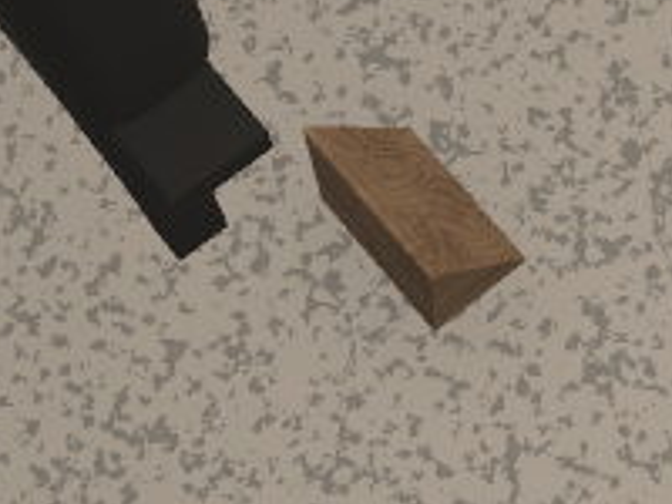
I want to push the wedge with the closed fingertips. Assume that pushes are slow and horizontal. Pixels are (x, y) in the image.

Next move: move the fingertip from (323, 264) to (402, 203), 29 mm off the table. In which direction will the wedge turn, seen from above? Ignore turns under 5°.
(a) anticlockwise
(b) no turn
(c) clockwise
b
